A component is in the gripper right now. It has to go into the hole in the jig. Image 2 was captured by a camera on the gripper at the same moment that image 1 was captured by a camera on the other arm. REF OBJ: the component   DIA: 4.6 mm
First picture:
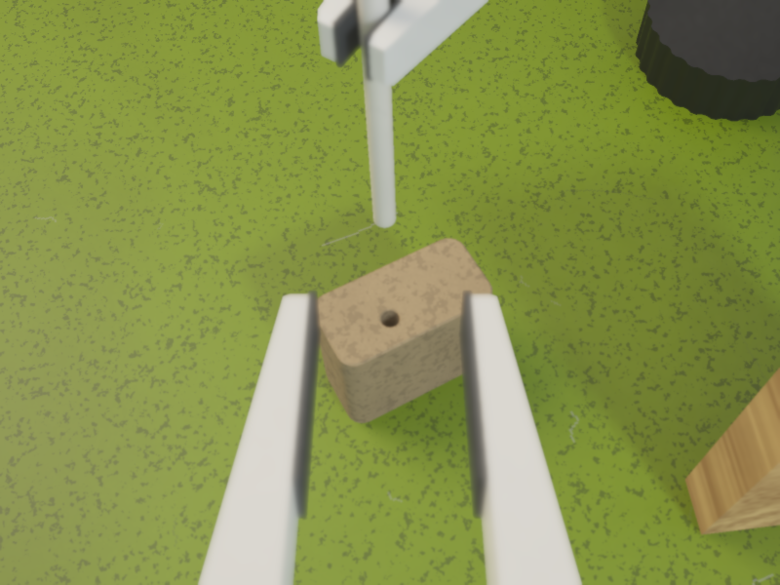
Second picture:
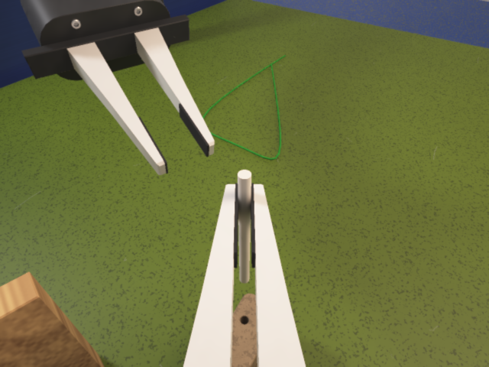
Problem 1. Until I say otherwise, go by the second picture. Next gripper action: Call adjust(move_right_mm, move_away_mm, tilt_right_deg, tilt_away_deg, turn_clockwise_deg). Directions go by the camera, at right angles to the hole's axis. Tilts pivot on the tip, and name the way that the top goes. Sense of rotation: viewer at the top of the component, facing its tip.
adjust(0.0, 0.0, 0, 0, 0)
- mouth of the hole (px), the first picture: (390,318)
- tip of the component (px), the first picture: (384,218)
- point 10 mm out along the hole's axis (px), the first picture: (389,299)
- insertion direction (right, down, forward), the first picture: [0.03, 0.50, 0.87]
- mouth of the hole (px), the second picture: (244,319)
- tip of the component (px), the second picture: (244,278)
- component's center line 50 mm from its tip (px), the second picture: (244,208)
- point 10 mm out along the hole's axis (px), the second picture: (244,312)
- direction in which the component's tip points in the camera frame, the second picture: [0.00, 0.72, 0.69]
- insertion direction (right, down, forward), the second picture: [0.00, 0.72, 0.69]
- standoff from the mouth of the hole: 45 mm
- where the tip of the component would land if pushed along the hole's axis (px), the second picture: (244,319)
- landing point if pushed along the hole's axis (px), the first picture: (390,318)
